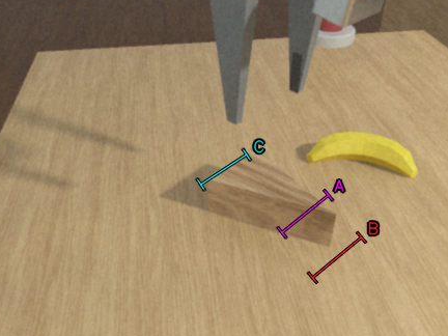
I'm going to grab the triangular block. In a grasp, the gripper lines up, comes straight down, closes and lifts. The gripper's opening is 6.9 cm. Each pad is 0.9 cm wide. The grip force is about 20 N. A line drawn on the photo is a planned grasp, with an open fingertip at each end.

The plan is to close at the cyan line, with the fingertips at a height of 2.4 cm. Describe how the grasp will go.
The fingers miss it, and close on air.
